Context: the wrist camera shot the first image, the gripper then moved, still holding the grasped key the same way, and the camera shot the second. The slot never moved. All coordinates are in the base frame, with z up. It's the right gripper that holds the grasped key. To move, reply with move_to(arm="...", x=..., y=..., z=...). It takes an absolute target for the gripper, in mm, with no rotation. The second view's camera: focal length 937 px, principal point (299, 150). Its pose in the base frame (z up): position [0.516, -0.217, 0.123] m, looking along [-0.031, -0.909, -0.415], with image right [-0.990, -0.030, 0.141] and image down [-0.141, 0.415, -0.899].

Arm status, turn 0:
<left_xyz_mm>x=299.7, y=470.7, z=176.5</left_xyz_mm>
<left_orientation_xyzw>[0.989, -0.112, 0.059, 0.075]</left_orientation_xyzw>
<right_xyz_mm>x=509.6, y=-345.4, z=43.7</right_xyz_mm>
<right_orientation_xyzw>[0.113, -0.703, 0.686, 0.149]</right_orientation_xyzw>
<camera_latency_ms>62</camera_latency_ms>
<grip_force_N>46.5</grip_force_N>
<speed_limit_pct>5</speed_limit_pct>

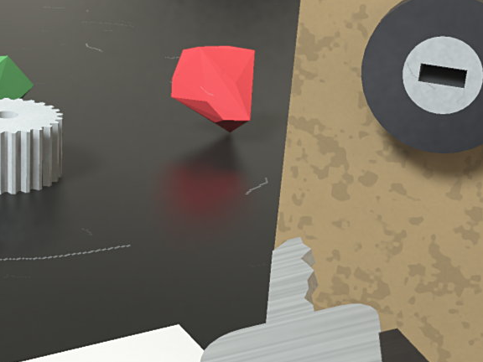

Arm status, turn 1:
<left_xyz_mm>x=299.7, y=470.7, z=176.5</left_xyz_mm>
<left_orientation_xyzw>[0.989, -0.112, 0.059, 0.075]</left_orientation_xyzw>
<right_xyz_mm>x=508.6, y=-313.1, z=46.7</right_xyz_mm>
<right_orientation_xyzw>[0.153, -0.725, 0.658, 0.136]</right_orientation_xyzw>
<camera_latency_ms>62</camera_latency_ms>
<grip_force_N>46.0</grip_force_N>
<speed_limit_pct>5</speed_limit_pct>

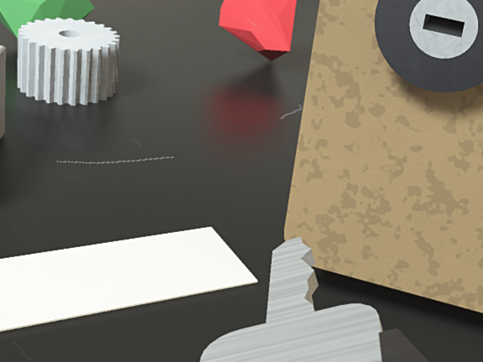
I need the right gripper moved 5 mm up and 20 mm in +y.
move_to(arm="right", x=508.6, y=-293.1, z=51.7)
